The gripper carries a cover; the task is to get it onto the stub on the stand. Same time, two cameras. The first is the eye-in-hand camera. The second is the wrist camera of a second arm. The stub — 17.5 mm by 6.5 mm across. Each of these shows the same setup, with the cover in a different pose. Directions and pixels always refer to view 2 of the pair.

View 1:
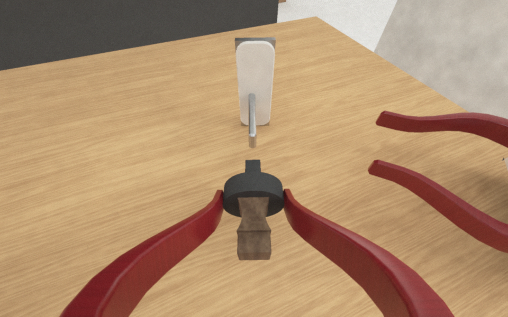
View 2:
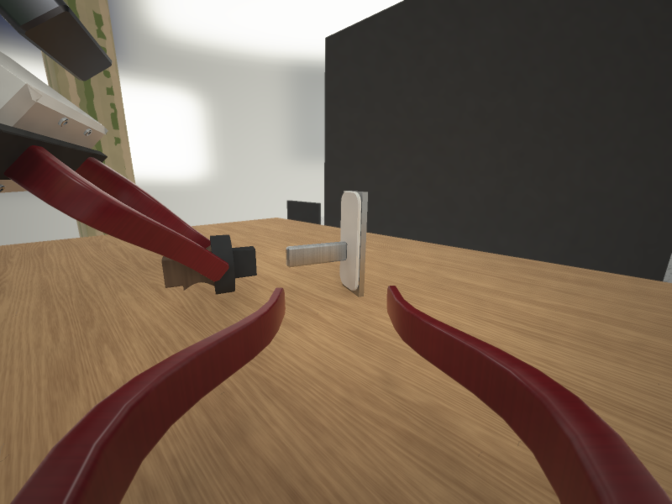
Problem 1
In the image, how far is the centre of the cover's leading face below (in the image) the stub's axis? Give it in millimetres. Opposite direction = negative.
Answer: 0.0
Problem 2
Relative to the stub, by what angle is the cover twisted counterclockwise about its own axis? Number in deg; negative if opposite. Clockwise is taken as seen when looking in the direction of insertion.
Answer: 0
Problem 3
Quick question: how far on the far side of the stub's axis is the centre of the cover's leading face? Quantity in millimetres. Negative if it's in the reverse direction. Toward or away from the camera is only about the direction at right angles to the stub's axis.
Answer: 0.0
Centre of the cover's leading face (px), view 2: (255,260)

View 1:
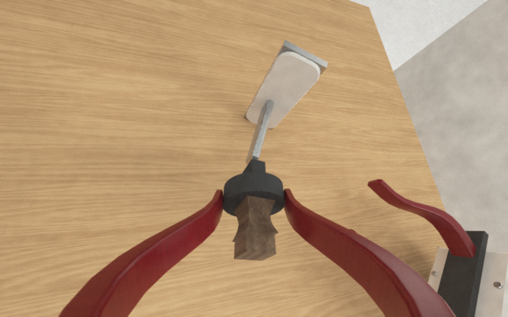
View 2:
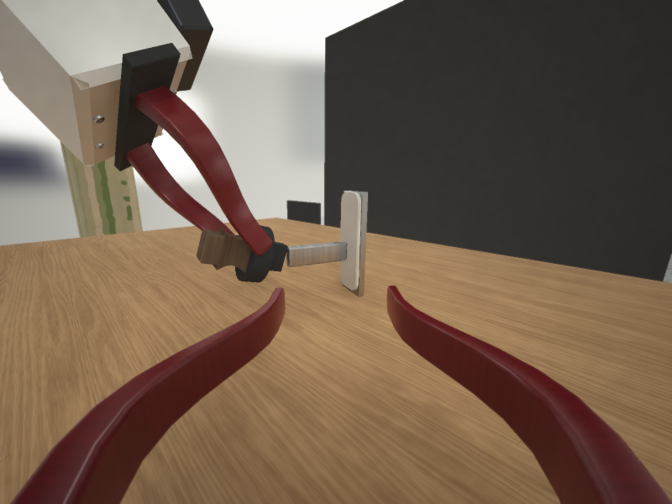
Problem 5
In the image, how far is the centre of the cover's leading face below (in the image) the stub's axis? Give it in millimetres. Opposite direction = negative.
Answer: -0.2
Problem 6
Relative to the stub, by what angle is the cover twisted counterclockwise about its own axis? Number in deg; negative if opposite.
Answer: -2
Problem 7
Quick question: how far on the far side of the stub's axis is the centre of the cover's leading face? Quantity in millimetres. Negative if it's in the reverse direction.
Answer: -2.3
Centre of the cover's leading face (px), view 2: (281,257)
